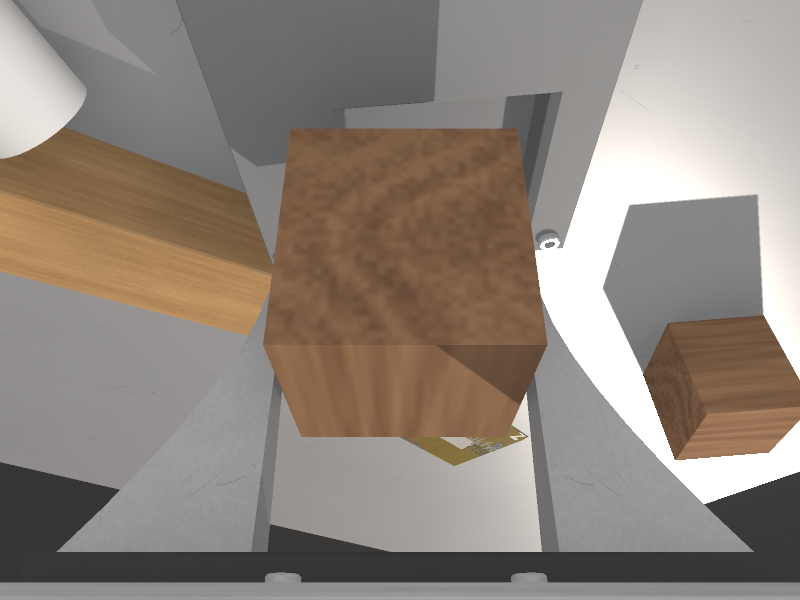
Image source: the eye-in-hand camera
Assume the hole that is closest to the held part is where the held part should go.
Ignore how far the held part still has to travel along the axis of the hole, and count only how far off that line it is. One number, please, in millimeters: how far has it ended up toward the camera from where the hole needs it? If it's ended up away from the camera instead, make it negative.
+13.0 mm

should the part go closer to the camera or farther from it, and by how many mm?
farther from the camera, 13.0 mm

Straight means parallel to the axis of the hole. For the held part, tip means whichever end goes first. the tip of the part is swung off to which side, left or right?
right

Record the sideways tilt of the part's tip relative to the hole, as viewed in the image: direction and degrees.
Right, 4°

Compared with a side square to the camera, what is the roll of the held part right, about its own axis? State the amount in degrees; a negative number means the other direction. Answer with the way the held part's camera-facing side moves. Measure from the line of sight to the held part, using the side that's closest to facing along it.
0

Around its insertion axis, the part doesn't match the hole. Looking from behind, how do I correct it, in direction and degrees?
Counter-clockwise by 2°

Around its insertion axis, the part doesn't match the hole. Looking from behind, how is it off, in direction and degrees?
Clockwise by 2°

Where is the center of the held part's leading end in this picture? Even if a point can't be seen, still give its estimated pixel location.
(403, 201)

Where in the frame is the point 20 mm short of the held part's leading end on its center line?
(403, 274)

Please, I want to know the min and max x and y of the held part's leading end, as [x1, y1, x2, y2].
[290, 128, 517, 258]

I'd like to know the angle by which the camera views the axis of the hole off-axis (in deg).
48

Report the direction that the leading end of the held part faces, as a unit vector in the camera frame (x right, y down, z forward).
[0.00, -0.86, 0.52]

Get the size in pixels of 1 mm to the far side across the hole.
2.6

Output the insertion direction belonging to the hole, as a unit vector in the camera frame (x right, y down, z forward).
[-0.07, -0.85, 0.52]

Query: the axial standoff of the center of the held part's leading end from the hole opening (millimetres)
16.7

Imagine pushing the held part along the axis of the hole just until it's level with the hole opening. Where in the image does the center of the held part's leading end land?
(398, 149)

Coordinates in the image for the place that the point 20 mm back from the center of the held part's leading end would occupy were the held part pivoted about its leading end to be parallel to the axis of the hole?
(410, 273)
